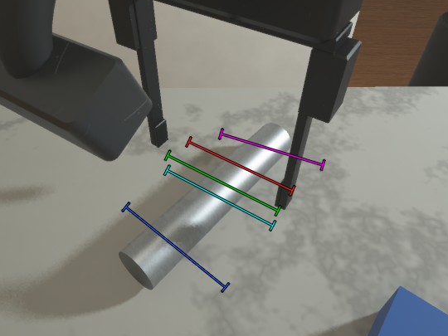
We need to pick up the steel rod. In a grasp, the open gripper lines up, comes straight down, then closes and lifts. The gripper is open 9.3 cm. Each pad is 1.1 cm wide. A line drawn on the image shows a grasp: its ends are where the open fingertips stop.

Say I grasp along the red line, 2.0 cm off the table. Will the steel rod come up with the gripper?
No
